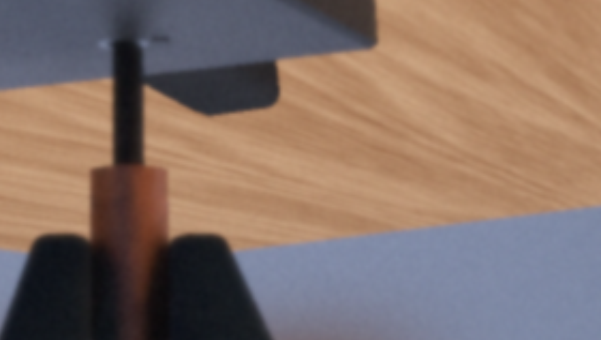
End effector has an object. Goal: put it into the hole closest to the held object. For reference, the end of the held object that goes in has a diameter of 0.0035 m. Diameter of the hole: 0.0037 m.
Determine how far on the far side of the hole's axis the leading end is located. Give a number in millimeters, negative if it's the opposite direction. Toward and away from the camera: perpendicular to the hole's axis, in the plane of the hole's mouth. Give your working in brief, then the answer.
Leading end at [127, 43], hole at [123, 43]
Gap along the axis ≈ 0.2 mm
Pushed straight in, it lands at [127, 42]
Its miss has a component of 1.0 px toward the camera
Scale that way ≈ 1.94 px/mm
Offset = 1.0 / 1.94 = 0.5 mm
Final answer: -0.5
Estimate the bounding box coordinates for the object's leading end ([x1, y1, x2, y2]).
[116, 41, 138, 46]
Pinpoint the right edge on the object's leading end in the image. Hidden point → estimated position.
[138, 43]
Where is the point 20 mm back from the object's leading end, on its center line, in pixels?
[129, 226]
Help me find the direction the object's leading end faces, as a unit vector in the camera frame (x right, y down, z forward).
[0.00, -0.96, 0.28]
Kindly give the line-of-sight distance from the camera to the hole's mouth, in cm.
16.0 cm
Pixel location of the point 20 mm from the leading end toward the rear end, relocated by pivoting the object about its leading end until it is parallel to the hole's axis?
[129, 226]
